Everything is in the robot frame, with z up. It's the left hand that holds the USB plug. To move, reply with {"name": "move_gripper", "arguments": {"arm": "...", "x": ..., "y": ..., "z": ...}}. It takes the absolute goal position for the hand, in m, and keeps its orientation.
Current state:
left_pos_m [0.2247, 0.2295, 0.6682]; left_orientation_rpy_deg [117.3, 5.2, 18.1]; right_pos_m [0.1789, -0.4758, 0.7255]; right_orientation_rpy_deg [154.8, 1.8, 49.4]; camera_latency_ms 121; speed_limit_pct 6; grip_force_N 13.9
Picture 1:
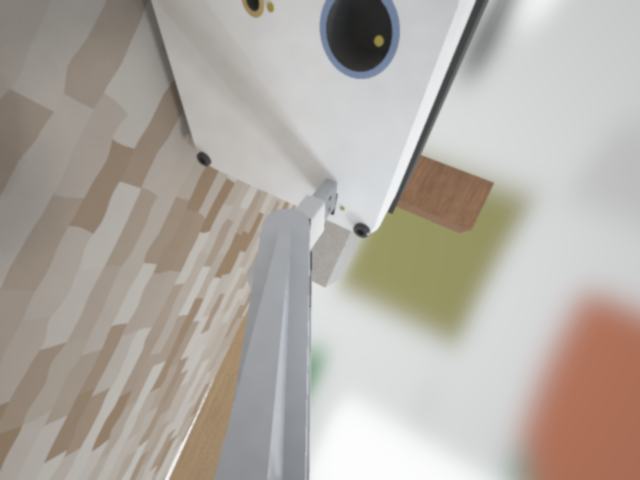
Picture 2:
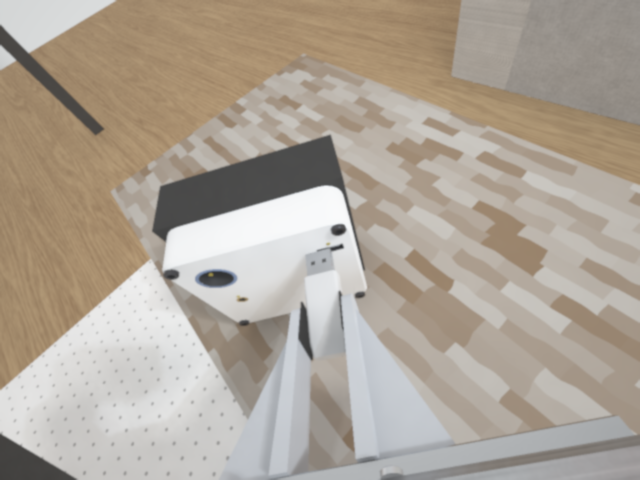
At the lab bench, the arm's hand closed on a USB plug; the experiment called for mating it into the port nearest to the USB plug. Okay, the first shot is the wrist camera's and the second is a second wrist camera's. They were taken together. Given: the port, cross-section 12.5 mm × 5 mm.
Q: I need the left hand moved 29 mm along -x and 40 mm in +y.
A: {"name": "move_gripper", "arguments": {"arm": "left", "x": 0.1957, "y": 0.2695, "z": 0.6682}}
